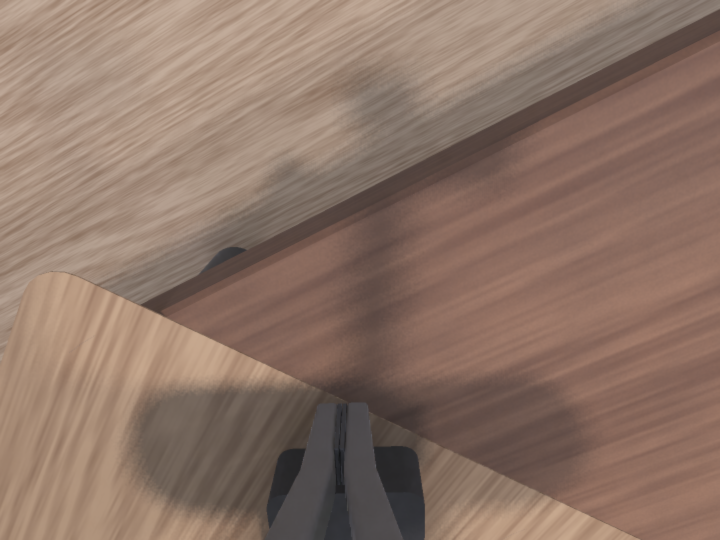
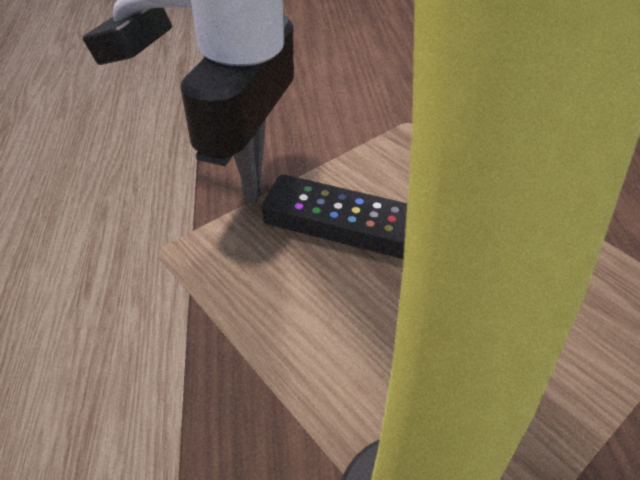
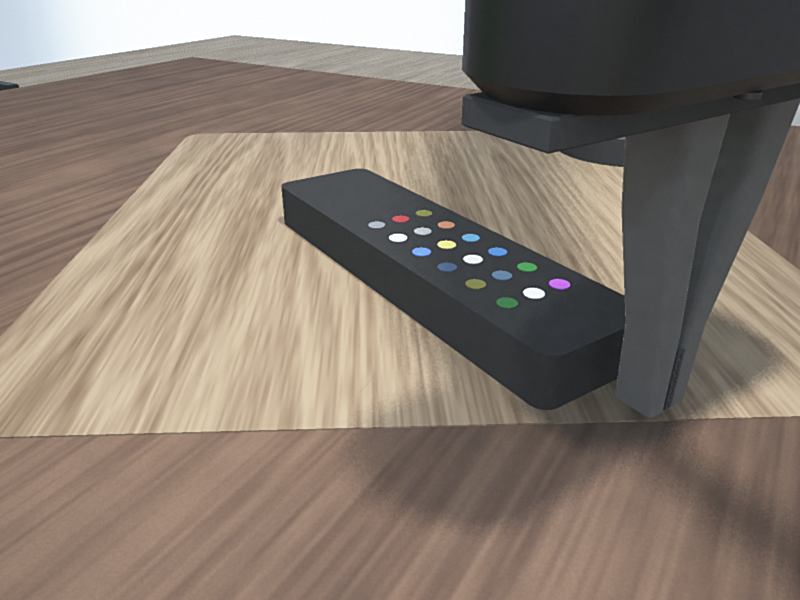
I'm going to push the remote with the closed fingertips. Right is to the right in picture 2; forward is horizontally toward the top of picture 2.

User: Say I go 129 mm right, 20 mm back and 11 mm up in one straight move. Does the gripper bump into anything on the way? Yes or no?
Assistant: Yes
